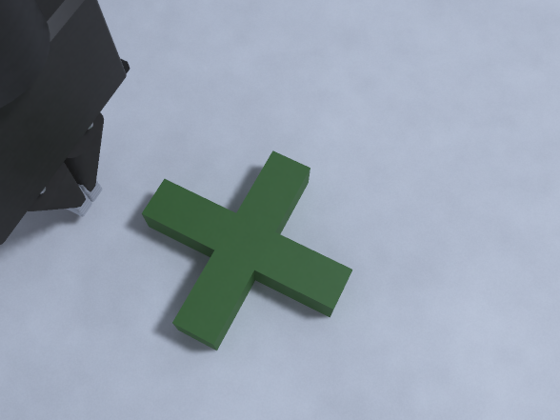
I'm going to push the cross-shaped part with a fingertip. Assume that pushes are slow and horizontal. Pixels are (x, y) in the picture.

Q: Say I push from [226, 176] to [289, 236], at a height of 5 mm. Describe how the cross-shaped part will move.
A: It slides, and turns clockwise by about 30° (seen from above).
